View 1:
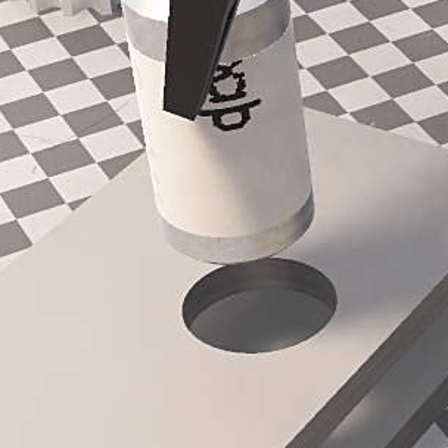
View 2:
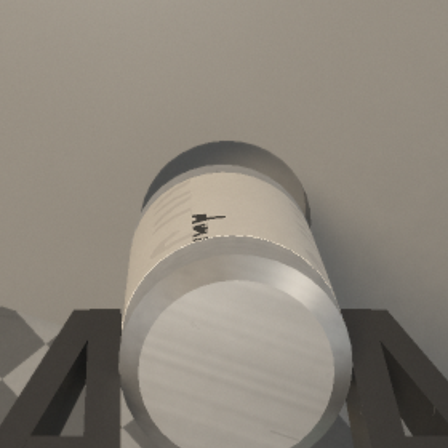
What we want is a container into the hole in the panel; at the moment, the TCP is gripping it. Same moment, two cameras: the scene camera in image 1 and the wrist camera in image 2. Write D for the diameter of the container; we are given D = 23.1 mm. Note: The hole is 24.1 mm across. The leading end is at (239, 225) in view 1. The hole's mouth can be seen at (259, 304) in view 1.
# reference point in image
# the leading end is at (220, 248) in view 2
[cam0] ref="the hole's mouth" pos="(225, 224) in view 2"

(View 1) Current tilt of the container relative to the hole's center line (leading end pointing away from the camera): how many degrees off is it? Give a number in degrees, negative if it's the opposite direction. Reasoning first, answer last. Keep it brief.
Leading end at (239, 225)
20 mm back along its center line: (223, 115)
If it were straight, that would be at (226, 114)
The difference has a component of 1.3 px closer to the camera
At about 3.73 px/mm, that's 1.3 / 3.73 = 0.3 mm
Its tail end leans asin(0.3 / 20) = 1° that way, so its leading end points farther from the camera
=> 1
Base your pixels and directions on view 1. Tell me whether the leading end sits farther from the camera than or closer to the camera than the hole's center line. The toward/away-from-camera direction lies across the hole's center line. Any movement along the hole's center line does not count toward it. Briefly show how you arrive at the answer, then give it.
View 1: leading end at (239, 225), hole at (259, 304)
View 2: leading end at (220, 248), hole at (225, 224)
Let g be the gap along the axis, d the offset away from view 1's camera, and s the offset to the right in view 1
s ≈ -1.7 mm
In view 1 it looks 12.0 mm out along the axis: 0.79 g + 0.61 d = 12.0
In view 2 it looks -1.3 mm across the axis (right is positive): 0.99 d + 0.11 s = -1.3
Solving: g = 16.1 mm, d = -1.1 mm
=> Closer
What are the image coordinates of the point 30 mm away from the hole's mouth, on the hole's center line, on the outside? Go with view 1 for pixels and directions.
(242, 143)
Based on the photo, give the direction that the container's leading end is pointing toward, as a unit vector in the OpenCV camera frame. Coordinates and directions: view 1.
[0.05, 0.79, 0.61]
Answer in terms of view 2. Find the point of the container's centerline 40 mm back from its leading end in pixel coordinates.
(233, 356)
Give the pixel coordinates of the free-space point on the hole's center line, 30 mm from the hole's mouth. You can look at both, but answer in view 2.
(240, 292)
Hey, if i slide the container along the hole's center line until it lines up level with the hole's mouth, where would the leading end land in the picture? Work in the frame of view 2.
(214, 215)
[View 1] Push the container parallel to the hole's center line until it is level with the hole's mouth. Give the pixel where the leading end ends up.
(248, 309)
